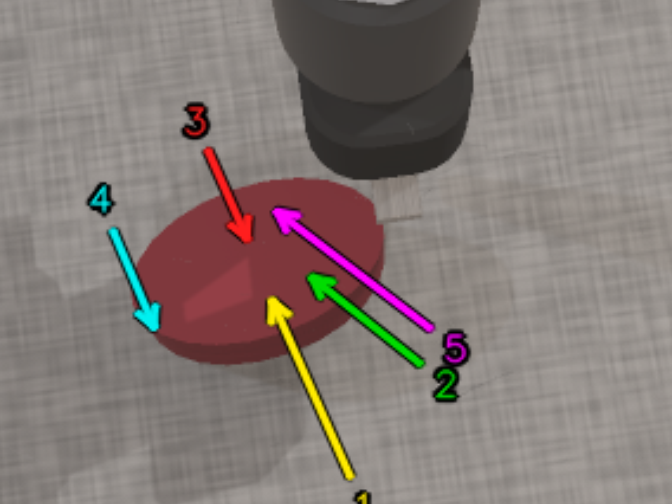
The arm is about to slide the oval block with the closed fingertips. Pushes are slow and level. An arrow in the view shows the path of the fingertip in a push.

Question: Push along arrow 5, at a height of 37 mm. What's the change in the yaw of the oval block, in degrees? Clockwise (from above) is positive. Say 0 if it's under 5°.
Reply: -36
